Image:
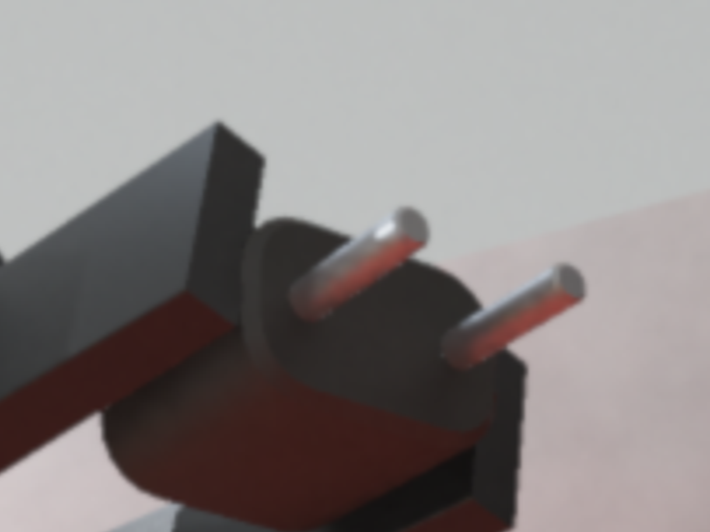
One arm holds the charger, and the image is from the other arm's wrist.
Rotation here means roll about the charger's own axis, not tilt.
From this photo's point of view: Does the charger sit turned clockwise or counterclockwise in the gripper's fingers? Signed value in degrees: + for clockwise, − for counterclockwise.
-14
